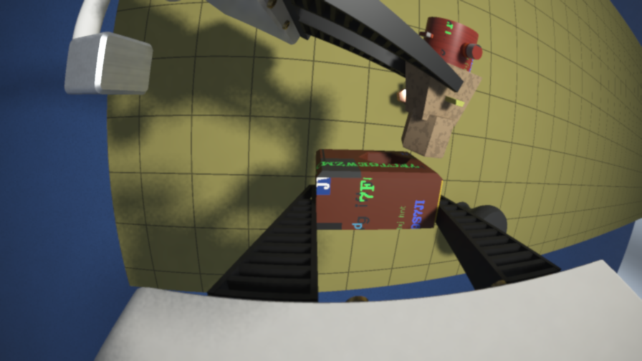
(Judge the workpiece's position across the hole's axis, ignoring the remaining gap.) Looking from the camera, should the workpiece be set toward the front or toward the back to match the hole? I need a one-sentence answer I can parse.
It should be set toward the front.
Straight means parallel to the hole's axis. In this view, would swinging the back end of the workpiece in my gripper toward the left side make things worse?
No
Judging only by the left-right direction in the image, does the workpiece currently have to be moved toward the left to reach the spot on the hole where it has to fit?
Yes
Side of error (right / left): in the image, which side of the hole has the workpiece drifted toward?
Right
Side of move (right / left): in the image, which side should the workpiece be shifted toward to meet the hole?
Left
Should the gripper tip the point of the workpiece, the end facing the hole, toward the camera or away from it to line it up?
Toward the camera
